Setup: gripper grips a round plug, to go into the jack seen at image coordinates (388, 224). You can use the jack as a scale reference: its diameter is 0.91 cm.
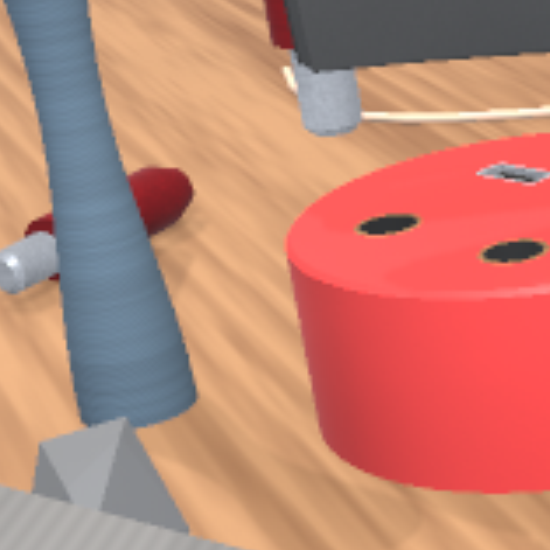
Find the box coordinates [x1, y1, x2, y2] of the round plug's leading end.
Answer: [313, 124, 355, 136]
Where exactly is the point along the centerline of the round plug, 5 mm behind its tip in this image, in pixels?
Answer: (328,97)
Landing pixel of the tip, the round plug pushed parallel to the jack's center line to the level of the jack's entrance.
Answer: (356,253)
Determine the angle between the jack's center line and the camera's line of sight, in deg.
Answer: 73
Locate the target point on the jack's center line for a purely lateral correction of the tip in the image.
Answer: (368,105)
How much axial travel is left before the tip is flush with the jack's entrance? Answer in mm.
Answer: 19.2 mm
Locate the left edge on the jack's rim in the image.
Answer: (359,229)
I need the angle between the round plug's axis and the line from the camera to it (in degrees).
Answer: 75
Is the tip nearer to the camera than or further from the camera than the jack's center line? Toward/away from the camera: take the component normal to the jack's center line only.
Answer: Nearer
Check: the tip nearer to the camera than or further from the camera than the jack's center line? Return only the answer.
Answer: Nearer
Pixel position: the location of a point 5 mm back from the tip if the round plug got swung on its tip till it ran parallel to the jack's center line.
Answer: (329,97)
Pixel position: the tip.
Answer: (334,130)
